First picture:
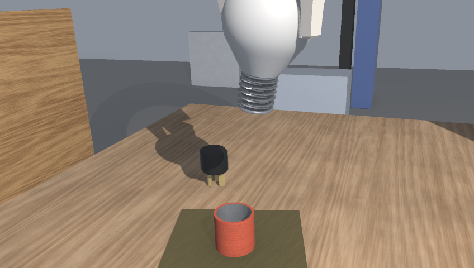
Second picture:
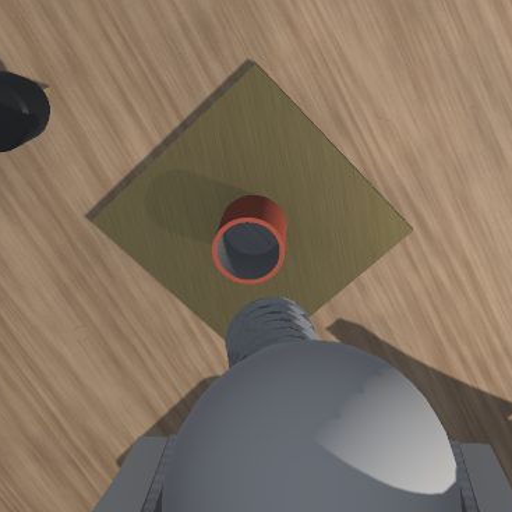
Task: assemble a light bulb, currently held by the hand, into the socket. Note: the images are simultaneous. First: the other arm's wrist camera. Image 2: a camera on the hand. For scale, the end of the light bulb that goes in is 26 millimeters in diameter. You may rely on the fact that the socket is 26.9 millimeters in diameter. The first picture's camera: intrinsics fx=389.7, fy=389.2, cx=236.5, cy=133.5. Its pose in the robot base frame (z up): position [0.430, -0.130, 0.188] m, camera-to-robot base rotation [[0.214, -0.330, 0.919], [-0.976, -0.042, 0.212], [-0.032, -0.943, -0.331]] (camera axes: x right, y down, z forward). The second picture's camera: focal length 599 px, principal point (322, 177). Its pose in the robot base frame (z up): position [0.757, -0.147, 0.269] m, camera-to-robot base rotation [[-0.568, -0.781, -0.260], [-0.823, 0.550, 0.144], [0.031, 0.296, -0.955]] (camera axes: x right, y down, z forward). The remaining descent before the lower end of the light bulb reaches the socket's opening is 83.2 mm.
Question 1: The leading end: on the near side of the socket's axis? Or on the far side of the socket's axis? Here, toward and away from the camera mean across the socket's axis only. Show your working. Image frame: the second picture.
The second picture: leading end at (269, 334), socket at (248, 251)
The first picture: leading end at (254, 107), socket at (233, 212)
Let g be the gap along the axis, d the offset away from the second picture's camera, and s the offset to the right in the second picture
s ≈ 11.5 mm
In the second picture it looks 22.3 mm out along the axis: 0.42 g + 0.91 d - 0.05 s = 22.3
In the first picture it looks 70.1 mm out along the axis: 0.86 g - 0.27 d - 0.43 s = 70.1
Solving: g = 83.1 mm, d = -13.2 mm
So: Near side

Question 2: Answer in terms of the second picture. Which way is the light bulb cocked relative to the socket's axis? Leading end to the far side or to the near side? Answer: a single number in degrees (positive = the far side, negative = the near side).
+3

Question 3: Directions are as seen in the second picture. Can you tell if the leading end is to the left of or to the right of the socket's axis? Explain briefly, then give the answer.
Leading end at (269, 334), socket at (248, 251)
Gap along the axis ≈ 83.2 mm
Pushed straight in, it lands at (279, 227)
Its miss has a component of 27.1 px right
Scale that way ≈ 2.36 px/mm
Offset = 27.1 / 2.36 = 11.5 mm
So: Right

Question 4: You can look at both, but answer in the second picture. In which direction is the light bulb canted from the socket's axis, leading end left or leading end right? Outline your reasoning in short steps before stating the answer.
Leading end at (269, 334)
50 mm back along its center line: (302, 457)
If it were straight, that would be at (256, 464)
The difference has a component of 44.6 px right
At about 4.73 px/mm, that's 44.6 / 4.73 = 9.4 mm
Its back end leans asin(9.4 / 50) = 11° that way, so its leading end points left
So: Left

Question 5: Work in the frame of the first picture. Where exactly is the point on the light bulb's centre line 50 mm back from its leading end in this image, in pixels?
(265, 34)

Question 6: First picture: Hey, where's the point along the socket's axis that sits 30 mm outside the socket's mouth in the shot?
(232, 176)

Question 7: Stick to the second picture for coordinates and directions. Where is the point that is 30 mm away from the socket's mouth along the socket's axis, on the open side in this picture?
(241, 284)

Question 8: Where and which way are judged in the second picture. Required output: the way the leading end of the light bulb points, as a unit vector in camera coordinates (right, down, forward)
[-0.22, -0.27, 0.94]

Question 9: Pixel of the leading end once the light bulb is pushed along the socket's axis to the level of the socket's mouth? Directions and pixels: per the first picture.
(256, 213)

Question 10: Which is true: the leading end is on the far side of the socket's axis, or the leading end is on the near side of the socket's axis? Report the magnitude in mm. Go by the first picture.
Near side, 2.3 mm

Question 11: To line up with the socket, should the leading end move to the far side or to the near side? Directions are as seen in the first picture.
Far side
